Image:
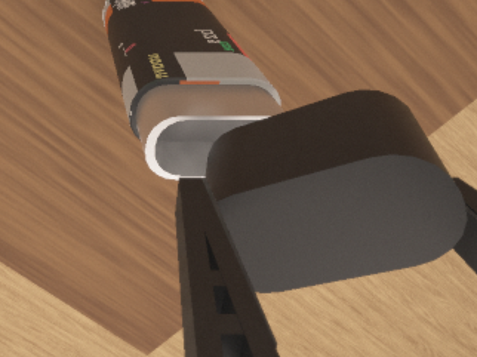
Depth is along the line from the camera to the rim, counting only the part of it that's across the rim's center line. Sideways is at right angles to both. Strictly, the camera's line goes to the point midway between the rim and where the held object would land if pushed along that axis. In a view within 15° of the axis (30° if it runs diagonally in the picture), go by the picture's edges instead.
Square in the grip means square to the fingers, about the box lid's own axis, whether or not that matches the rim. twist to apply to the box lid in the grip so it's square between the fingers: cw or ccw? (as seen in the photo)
cw
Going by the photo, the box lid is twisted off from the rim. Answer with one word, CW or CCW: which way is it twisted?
CCW
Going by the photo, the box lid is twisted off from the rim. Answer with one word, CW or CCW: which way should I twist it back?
CW
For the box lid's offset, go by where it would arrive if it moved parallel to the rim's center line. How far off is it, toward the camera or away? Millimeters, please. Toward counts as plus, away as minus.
+3.4 mm
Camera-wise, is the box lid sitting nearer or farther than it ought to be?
nearer
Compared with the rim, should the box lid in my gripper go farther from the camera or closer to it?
It should go farther from the camera.
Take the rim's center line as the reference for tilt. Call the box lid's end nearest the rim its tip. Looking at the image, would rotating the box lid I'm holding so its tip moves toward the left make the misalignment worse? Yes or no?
No
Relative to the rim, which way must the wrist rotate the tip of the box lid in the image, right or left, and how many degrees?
Left, 13 degrees
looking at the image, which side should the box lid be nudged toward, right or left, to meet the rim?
left
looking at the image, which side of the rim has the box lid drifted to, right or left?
right
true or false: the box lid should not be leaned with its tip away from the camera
true
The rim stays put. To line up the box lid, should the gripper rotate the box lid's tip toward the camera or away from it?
Rotate the tip 12° toward the camera.
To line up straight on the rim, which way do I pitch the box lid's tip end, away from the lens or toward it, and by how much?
Toward the lens, 12°
